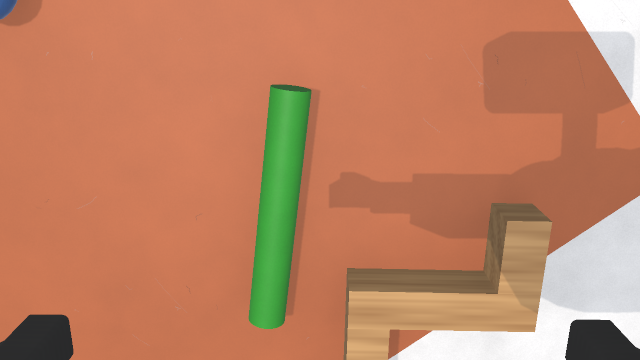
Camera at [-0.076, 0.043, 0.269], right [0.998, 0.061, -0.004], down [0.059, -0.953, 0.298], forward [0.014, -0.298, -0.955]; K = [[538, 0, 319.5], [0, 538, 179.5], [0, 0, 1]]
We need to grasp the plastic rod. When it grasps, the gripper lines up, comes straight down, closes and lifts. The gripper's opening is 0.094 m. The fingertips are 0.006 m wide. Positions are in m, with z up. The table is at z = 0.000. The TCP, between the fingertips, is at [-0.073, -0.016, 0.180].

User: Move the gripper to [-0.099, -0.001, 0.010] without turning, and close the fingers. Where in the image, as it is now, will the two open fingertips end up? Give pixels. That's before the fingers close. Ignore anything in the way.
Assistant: [171, 101] and [366, 102]

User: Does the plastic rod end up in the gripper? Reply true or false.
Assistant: true
